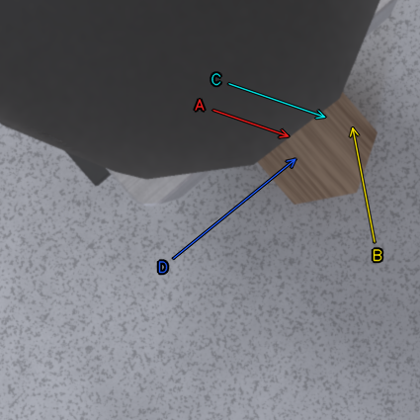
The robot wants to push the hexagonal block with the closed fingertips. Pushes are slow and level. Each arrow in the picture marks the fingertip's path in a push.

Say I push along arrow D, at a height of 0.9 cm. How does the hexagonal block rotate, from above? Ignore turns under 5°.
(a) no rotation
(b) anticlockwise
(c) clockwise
a
